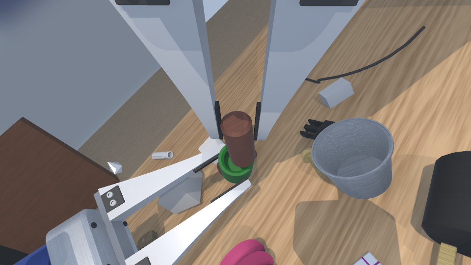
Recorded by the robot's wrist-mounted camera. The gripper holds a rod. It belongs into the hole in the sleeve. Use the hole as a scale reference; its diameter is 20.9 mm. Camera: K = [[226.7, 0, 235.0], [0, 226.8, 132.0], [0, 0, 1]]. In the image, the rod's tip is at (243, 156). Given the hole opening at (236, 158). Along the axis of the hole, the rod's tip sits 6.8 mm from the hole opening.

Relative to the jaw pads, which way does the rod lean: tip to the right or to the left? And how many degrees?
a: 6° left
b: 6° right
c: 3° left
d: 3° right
b

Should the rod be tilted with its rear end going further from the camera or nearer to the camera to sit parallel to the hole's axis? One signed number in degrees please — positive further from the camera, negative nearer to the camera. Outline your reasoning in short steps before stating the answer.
Tip at (243, 156)
30 mm back along its center line: (238, 136)
If it were straight, that would be at (243, 143)
The difference has a component of 6.4 px further from the camera
At about 1.36 px/mm, that's 6.4 / 1.36 = 4.7 mm
Its rear end leans asin(4.7 / 30) = 9° that way, so its tip points nearer to the camera
Final answer: -9

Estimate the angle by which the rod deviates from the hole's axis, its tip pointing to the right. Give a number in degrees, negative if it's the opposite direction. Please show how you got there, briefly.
Tip at (243, 156)
30 mm back along its center line: (238, 136)
If it were straight, that would be at (243, 143)
The difference has a component of 4.8 px to the left
At about 1.47 px/mm, that's 4.8 / 1.47 = 3.3 mm
Its rear end leans asin(3.3 / 30) = 6° that way, so its tip points to the right
Final answer: 6

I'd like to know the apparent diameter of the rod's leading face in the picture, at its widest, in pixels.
20 px

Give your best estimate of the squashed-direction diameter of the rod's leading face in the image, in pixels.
18 px

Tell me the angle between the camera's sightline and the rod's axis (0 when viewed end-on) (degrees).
28°

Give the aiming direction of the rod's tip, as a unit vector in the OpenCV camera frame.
[0.12, 0.55, 0.83]

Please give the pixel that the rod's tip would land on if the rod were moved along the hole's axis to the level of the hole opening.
(242, 159)
